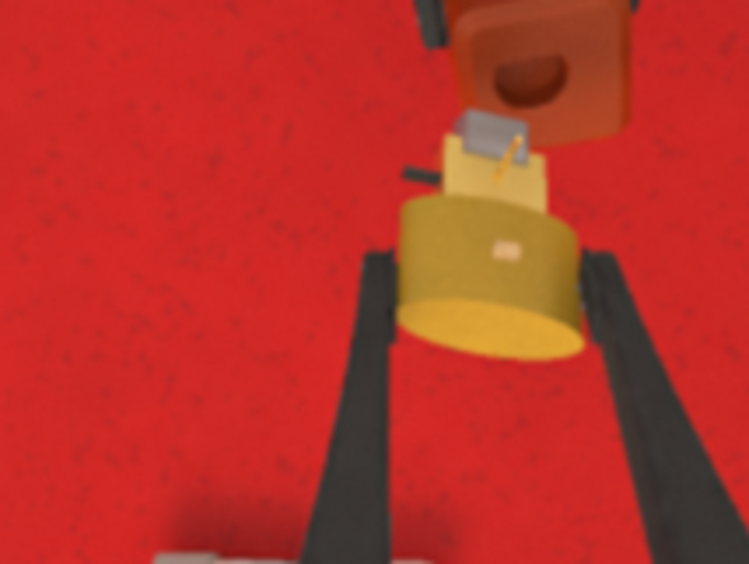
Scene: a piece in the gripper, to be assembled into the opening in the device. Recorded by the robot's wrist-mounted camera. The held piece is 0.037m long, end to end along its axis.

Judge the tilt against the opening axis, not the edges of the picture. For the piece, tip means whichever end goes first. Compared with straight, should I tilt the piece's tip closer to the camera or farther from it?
Farther from the camera.

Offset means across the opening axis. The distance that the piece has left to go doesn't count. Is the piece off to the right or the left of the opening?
It's off to the left.

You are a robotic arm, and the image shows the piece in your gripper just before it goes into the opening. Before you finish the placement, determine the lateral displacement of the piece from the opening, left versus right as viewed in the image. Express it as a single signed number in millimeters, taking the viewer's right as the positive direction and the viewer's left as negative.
-8 mm

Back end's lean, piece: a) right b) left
b

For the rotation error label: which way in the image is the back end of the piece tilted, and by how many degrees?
Left, 10.5°

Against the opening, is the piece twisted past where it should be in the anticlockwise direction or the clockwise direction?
clockwise

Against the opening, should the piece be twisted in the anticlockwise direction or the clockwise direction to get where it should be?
anticlockwise
